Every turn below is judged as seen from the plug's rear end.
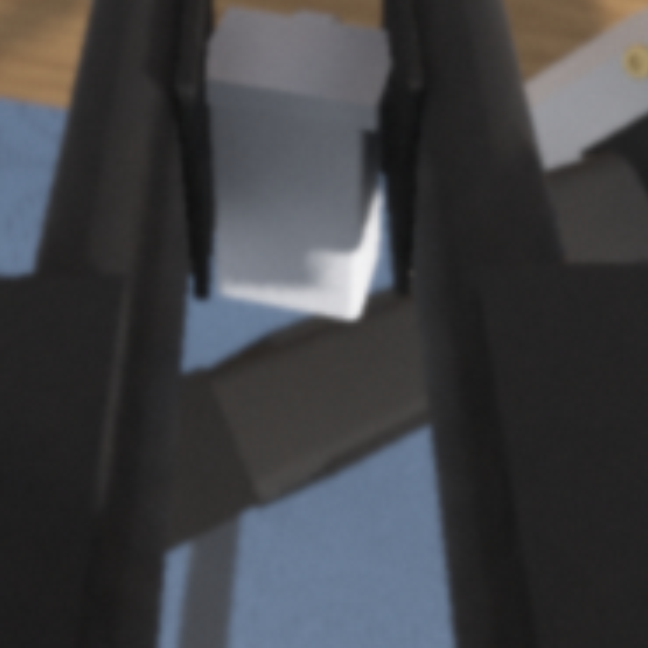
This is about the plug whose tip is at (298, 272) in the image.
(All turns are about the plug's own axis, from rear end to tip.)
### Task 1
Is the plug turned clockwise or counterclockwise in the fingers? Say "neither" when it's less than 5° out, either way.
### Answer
Clockwise
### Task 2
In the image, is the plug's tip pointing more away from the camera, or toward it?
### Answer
Away
